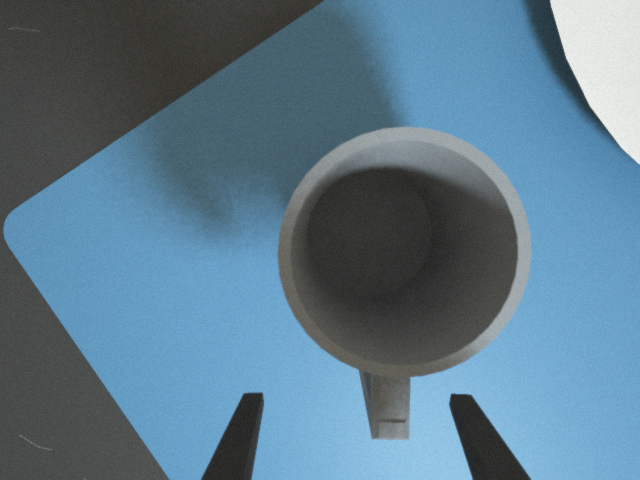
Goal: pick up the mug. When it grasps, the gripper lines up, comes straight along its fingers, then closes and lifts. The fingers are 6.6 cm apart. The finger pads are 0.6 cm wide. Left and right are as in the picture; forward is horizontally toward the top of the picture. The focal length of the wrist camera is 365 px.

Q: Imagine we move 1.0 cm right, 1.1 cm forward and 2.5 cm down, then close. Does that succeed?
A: Yes

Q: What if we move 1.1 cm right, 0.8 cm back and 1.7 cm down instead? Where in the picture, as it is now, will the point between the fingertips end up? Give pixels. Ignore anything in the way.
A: [380, 396]

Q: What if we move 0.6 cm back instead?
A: [356, 413]

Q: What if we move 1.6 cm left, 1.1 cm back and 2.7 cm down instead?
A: [313, 389]

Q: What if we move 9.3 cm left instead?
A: [97, 395]

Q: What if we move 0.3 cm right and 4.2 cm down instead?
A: [356, 352]

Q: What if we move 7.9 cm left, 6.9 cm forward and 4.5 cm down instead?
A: [180, 204]
